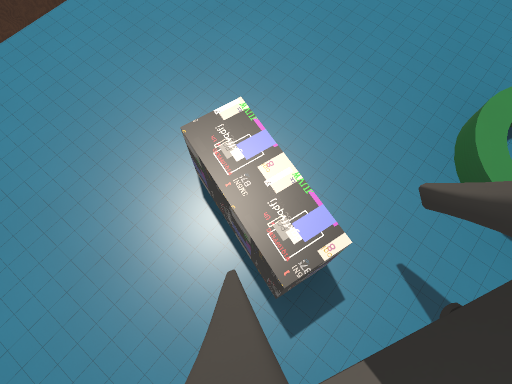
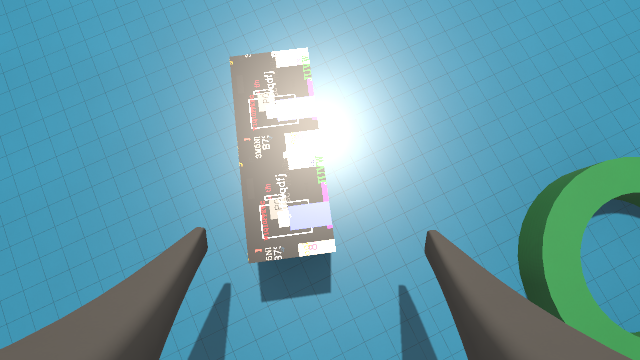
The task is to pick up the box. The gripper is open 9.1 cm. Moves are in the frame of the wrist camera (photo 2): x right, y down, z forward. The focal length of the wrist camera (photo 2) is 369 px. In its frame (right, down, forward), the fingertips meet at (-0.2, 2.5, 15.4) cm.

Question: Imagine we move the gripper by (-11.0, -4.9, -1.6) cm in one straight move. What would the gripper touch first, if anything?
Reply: Nothing

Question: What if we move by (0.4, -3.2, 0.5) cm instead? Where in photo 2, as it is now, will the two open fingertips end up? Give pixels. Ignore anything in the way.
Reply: (220, 161) and (432, 164)

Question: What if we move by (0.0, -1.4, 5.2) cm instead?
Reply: (235, 198) and (398, 200)

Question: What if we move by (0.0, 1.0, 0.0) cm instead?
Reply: (206, 262) and (425, 264)
